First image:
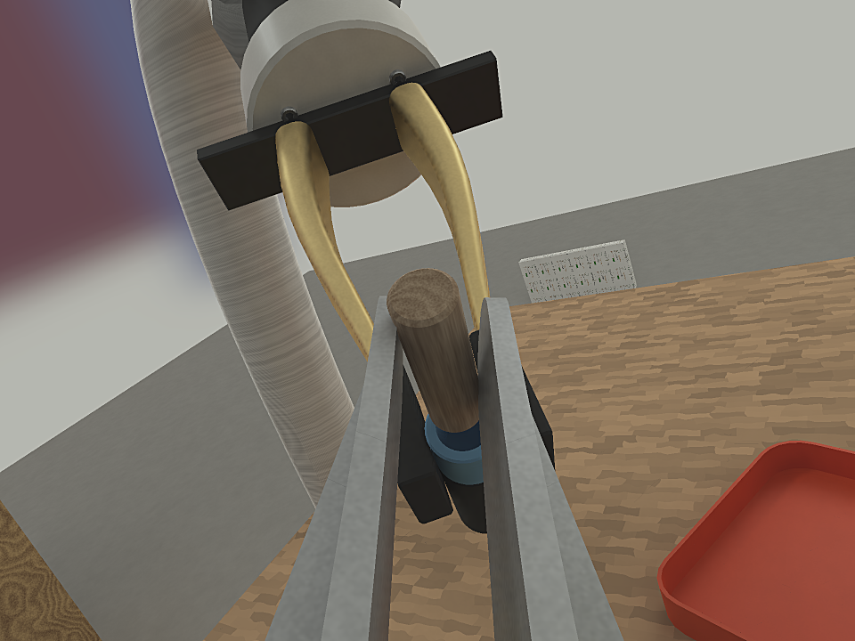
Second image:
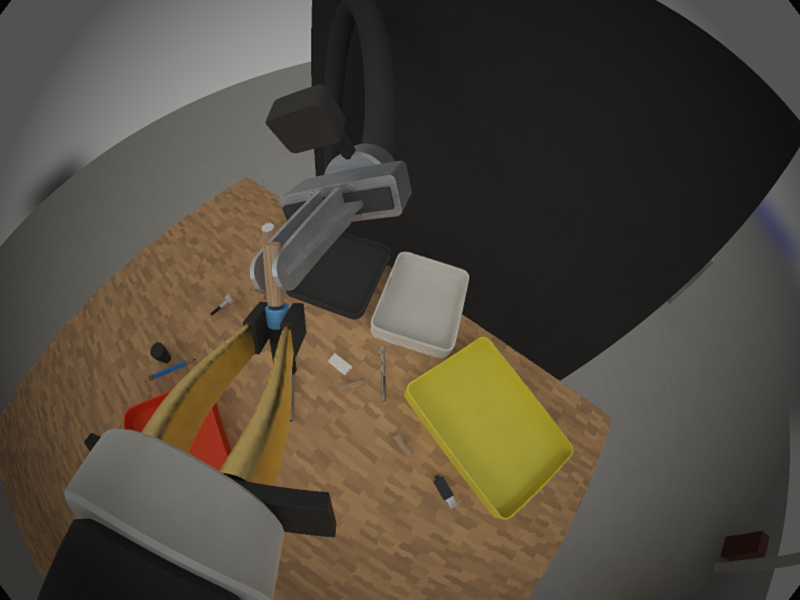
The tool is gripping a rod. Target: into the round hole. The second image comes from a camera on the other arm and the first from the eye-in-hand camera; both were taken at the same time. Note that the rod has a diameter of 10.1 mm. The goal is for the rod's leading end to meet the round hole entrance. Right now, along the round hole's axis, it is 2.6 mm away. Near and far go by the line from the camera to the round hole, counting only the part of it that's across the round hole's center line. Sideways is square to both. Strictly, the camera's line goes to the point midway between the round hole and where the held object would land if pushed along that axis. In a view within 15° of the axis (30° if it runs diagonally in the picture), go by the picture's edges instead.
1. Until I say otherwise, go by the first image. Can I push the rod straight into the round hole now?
No. Shift the rod 2.2 mm closer to the camera. Then guide it straight in.
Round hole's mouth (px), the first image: (463, 424)
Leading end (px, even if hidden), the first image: (456, 408)
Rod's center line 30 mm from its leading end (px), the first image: (427, 313)
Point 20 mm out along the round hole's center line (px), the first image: (447, 370)
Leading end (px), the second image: (276, 303)
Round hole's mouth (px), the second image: (277, 306)
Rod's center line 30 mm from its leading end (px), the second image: (272, 251)
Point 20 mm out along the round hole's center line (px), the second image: (274, 273)
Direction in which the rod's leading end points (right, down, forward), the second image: [-0.05, 0.93, 0.36]
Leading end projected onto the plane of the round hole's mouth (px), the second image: (276, 308)
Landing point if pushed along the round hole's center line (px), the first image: (458, 414)
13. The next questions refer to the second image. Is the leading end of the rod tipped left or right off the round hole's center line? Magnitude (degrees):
0 degrees
